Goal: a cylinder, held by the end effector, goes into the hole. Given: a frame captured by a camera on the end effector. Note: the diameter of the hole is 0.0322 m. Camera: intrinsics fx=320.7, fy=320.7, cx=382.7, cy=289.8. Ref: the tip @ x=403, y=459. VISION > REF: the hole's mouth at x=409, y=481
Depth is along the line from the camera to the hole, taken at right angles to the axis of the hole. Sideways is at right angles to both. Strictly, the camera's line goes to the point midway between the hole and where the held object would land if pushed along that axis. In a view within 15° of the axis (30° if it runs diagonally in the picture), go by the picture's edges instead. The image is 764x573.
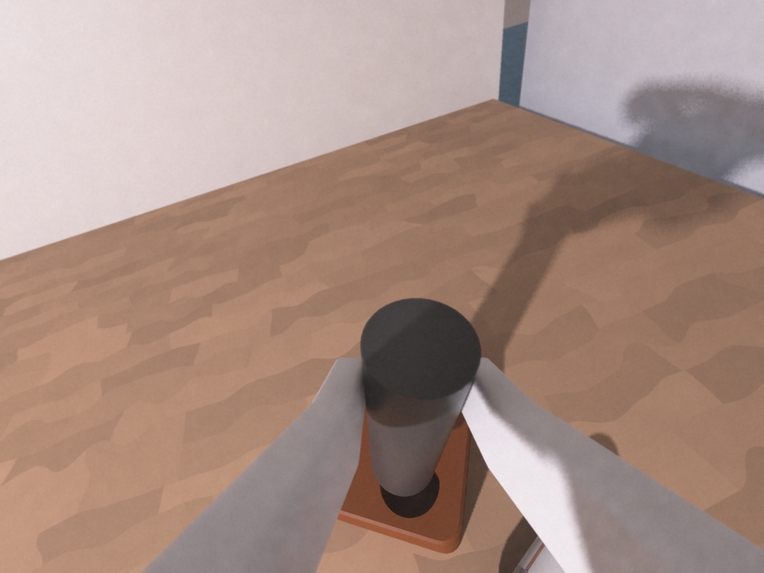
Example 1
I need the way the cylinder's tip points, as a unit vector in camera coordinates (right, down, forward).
[0.00, 0.69, 0.73]
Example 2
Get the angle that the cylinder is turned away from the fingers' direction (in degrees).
52
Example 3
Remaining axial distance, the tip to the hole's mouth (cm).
Can't tell exactly when looking along the axis: about 0.80 to 2.90 cm. A look from the side would settle it.
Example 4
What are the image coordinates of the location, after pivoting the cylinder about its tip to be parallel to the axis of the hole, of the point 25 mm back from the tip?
x=395, y=440
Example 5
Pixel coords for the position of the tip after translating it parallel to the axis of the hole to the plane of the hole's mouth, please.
x=408, y=472
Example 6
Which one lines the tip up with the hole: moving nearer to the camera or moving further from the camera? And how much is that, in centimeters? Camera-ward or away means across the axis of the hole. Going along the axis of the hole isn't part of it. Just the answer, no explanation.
0.40 cm nearer
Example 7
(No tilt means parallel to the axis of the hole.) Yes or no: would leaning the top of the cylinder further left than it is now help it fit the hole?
yes
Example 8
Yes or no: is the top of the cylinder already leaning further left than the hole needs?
no
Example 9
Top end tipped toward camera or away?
toward
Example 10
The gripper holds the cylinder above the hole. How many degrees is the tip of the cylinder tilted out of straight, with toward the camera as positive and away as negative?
-5°
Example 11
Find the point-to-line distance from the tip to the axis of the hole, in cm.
0.44
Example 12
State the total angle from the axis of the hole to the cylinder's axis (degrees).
10
